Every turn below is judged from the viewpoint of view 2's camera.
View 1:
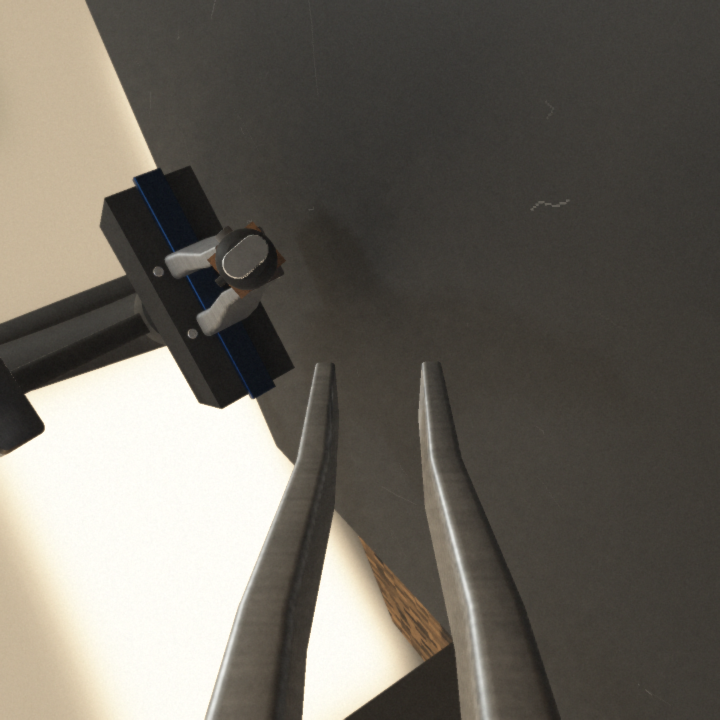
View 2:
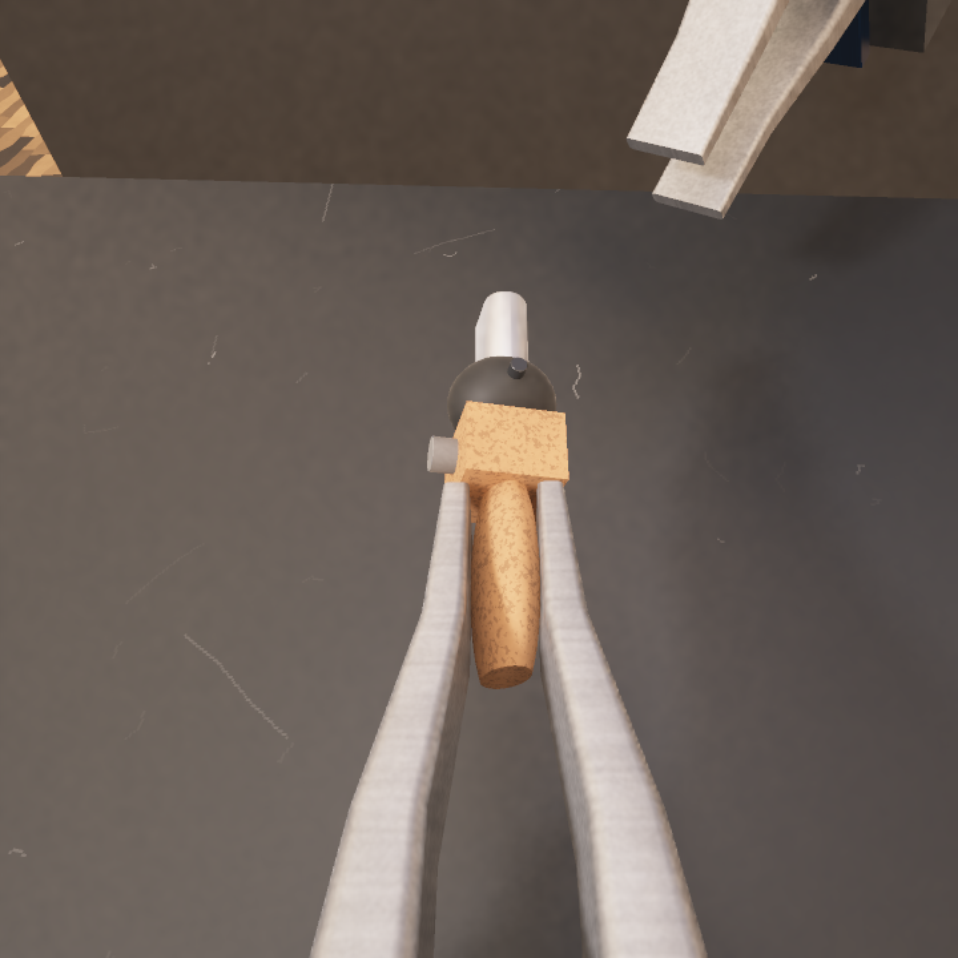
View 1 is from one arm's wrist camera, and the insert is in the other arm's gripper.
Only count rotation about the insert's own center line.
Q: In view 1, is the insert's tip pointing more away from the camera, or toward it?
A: toward
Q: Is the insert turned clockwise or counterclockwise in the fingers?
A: clockwise
